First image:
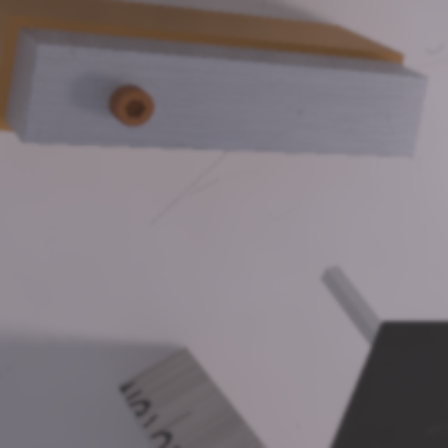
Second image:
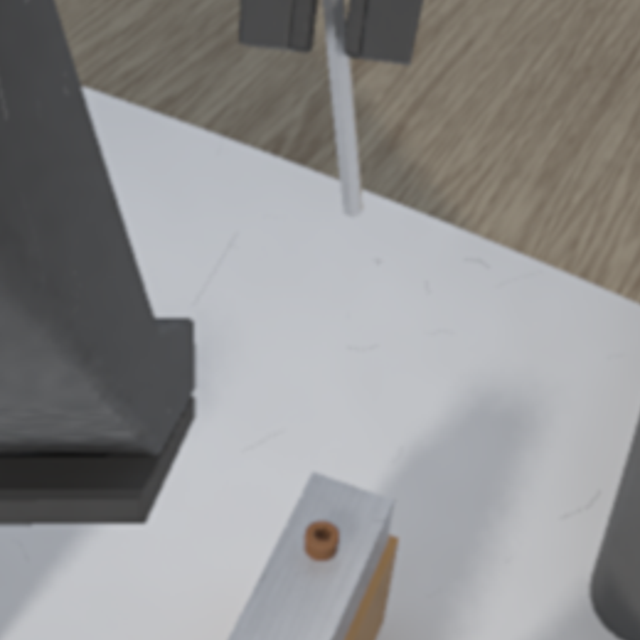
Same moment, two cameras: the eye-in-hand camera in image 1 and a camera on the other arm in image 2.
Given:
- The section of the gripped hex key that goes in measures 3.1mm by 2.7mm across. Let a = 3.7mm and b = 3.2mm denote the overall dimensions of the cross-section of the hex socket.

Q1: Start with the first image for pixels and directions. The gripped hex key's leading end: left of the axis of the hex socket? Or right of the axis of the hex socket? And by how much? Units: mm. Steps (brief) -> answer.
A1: Tip at (331, 275), hex socket at (135, 109)
Gap along the axis ≈ 84.1 mm
Pushed straight in, it lands at (135, 109)
Its miss has a component of 0.1 px right
Scale that way ≈ 5.74 px/mm
Offset = 0.1 / 5.74 = 0.0 mm
So: 0.0 mm
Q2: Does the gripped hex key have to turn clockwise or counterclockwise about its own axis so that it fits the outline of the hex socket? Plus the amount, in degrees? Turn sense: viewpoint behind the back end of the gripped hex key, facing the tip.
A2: Can't tell exactly from this view: somewhere between 40° clockwise and 7° clockwise. I'd look again from closer, or from another side.
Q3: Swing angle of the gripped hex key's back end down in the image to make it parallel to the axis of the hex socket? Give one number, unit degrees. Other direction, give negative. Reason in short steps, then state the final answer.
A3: Tip at (331, 275)
10 mm back along its center line: (363, 317)
If it were straight, that would be at (367, 305)
The difference has a component of 11.2 px down in the image
At about 7.71 px/mm, that's 11.2 / 7.71 = 1.5 mm
Its back end leans asin(1.5 / 10) = 9° that way, so its tip points up in the image
So: -9
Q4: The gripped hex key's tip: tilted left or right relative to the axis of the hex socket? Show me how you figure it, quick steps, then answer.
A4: Tip at (331, 275)
10 mm back along its center line: (363, 317)
If it were straight, that would be at (367, 305)
The difference has a component of 4.0 px left
At about 8.1 px/mm, that's 4.0 / 8.1 = 0.5 mm
Its back end leans asin(0.5 / 10) = 3° that way, so its tip points right
So: Right
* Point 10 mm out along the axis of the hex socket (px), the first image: (152, 123)
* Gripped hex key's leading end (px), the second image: (353, 211)
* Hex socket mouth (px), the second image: (322, 533)
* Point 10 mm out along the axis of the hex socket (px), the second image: (325, 504)
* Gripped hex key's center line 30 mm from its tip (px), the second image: (337, 36)
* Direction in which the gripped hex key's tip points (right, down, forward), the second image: [0.10, 0.61, 0.78]
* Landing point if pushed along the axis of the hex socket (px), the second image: (322, 534)
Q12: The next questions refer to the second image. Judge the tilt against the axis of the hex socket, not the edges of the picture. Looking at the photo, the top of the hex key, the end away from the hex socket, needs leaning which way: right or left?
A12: right
